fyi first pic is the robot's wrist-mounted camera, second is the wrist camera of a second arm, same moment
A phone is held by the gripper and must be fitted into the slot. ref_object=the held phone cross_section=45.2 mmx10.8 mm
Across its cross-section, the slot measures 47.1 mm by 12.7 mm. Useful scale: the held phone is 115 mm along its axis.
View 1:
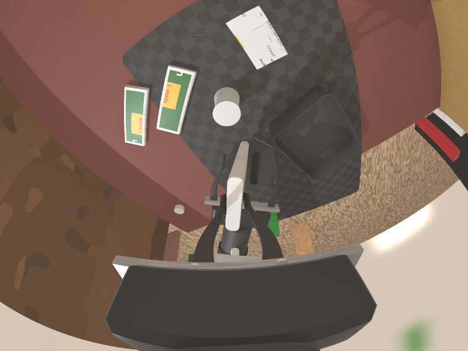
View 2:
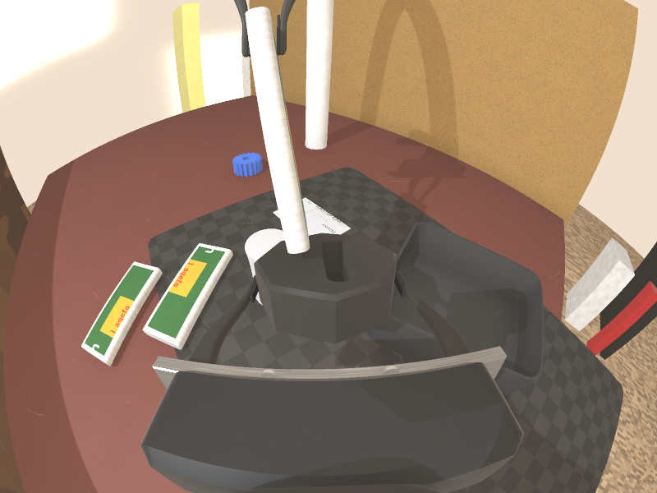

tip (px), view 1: [243, 158]
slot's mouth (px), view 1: [255, 168]
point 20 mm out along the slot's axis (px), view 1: [257, 174]
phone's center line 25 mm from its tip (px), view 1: [242, 164]
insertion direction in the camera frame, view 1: [-0.02, -0.39, 0.92]
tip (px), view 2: [298, 236]
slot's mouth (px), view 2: [335, 257]
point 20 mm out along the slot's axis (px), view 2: [335, 219]
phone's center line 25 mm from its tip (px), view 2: [289, 191]
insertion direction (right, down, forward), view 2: [0.02, 0.92, 0.38]
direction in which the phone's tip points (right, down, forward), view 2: [0.15, 0.91, 0.40]
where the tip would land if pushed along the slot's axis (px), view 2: [299, 247]
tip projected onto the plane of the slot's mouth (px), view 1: [243, 156]
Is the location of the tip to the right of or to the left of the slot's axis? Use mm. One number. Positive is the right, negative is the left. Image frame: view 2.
-19
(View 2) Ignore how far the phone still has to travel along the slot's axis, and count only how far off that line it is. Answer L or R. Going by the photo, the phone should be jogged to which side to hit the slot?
R
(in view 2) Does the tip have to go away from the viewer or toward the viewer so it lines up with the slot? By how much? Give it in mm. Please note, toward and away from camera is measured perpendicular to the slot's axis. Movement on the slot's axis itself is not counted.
15 mm toward
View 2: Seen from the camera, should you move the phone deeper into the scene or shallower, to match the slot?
Shallower
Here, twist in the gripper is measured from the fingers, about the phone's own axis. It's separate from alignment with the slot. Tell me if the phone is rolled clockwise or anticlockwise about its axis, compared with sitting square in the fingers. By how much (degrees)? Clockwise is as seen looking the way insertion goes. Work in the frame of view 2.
6 deg clockwise
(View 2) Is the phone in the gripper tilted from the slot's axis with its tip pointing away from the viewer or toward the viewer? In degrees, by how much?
1 deg away
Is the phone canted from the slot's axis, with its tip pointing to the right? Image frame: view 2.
yes
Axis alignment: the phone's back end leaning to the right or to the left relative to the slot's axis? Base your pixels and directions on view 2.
left
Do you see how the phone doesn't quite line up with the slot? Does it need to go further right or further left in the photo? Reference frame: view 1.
It needs to go further right.
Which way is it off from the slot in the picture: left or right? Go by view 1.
Left
